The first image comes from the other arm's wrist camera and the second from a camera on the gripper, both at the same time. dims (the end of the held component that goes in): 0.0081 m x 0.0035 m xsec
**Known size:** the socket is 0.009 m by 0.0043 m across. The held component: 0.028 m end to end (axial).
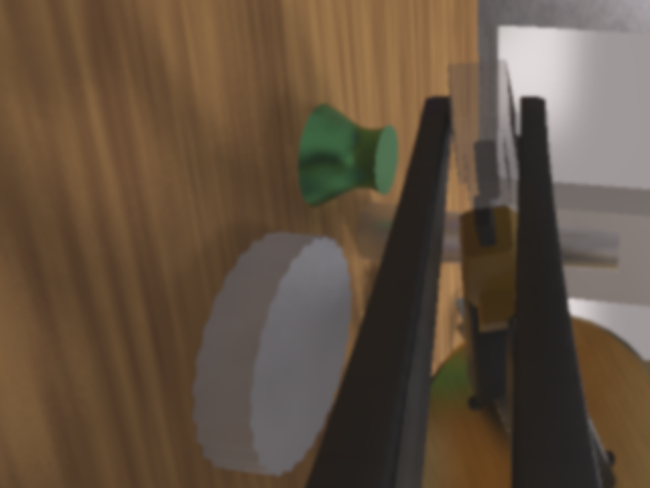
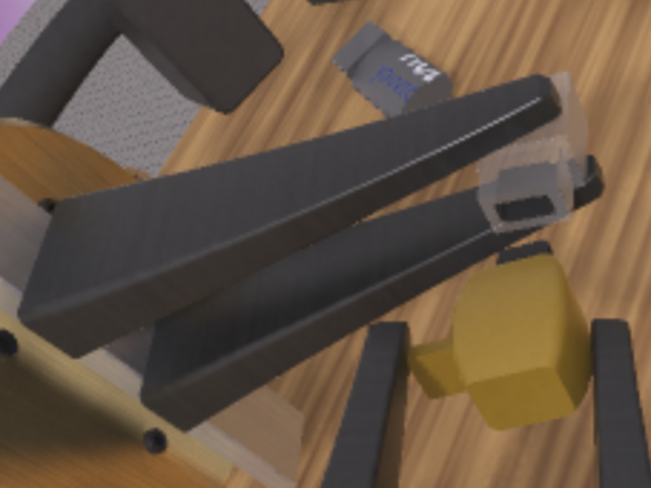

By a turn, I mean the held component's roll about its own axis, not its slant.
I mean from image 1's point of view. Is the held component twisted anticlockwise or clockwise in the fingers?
clockwise
